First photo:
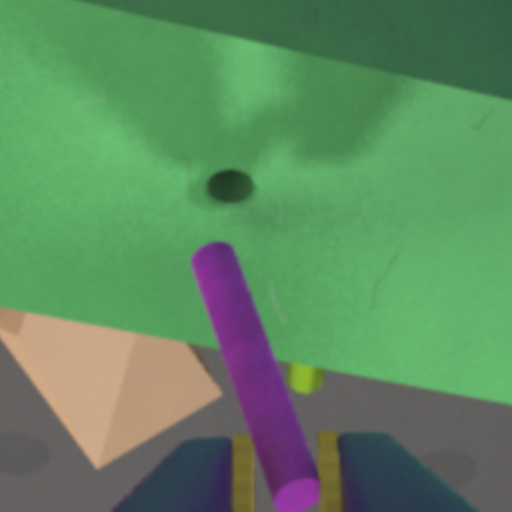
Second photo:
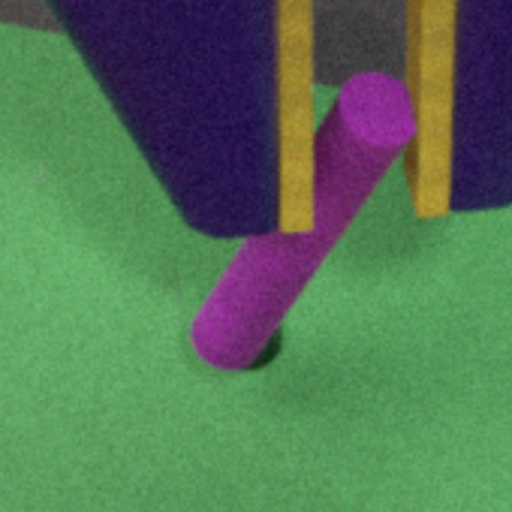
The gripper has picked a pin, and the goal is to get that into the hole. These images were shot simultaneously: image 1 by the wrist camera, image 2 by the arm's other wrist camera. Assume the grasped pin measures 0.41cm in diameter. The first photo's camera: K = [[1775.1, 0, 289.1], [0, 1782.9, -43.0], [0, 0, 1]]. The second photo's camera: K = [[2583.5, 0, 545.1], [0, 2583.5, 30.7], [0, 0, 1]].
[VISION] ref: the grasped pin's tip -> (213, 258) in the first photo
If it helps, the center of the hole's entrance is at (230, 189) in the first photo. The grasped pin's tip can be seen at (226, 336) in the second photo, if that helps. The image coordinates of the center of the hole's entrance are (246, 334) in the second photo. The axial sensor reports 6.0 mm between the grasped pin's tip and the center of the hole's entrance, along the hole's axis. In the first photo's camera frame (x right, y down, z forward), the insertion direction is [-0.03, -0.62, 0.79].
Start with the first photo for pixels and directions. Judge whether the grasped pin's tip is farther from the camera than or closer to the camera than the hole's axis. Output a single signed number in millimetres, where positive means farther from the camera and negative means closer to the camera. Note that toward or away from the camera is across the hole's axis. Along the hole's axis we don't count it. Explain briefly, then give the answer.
The first photo: tip at (213, 258), hole at (230, 189)
The second photo: tip at (226, 336), hole at (246, 334)
Let g be the gap along the axis, d the offset away from the first photo's camera, and s the offset to the right in the first photo
s ≈ -1.6 mm
In the first photo it looks 6.1 mm out along the axis: 0.71 g + 0.7 d = 6.1
In the second photo it looks -0.2 mm out along the axis: 0.4 g - 0.9 d + 0.15 s = -0.2
Solving: g = 6.0 mm, d = 2.6 mm
Answer: 2.6

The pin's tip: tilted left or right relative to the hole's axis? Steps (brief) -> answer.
Tip at (213, 258)
20 mm back along its center line: (276, 433)
If it were straight, that would be at (212, 443)
The difference has a component of 64.4 px right
At about 12.3 px/mm, that's 64.4 / 12.3 = 5.2 mm
Its tail end leans asin(5.2 / 20) = 15° that way, so its tip points left
Answer: left

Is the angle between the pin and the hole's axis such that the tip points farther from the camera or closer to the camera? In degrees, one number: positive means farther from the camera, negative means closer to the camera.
1
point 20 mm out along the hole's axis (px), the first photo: (231, 363)
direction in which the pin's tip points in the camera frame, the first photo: [-0.29, -0.58, 0.76]
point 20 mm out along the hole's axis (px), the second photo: (259, 180)
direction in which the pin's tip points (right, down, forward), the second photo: [-0.38, 0.52, 0.77]
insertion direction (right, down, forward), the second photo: [-0.13, 0.51, 0.85]
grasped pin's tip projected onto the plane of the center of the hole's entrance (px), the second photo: (223, 378)
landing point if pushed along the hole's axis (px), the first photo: (213, 209)
